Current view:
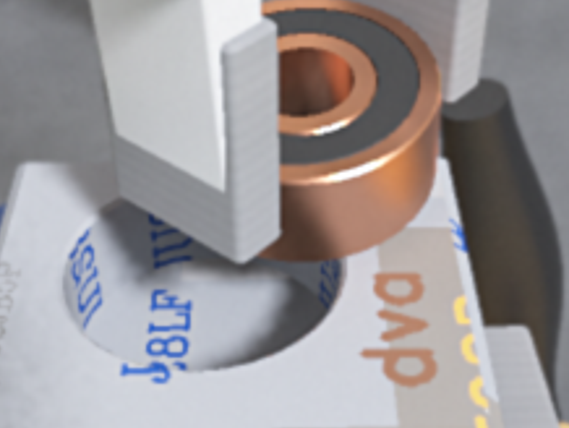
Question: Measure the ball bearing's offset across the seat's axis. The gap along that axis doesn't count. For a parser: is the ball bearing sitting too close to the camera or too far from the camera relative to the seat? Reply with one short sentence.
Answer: It is too far from the camera.

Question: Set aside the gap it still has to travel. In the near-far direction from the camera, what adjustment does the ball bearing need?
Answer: Move it nearer the camera.

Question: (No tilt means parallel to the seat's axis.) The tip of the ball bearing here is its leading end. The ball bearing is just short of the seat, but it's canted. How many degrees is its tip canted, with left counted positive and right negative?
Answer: -4°

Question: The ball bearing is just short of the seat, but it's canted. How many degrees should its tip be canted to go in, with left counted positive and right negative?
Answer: +4°

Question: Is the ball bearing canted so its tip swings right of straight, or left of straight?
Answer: Right

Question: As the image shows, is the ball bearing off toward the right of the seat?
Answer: Yes

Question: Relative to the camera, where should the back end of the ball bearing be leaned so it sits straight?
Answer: Away from the camera

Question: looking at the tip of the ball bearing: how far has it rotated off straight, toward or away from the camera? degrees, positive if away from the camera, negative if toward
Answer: +9°

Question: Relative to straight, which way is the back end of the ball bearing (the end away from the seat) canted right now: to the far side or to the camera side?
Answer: Camera side
